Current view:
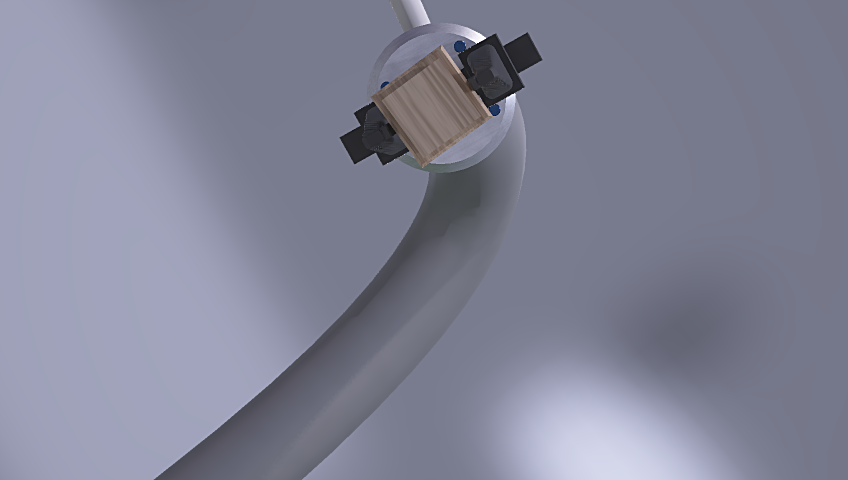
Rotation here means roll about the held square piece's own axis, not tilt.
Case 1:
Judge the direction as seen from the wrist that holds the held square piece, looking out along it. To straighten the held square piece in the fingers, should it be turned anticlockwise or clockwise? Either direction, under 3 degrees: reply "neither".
Anticlockwise
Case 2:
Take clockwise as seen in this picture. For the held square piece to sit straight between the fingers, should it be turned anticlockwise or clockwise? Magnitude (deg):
Clockwise, 7.1 degrees
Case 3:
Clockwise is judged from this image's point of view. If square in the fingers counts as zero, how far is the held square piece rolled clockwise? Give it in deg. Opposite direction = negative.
-7.1
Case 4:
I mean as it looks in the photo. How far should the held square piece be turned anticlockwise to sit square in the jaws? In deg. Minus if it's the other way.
-7.1
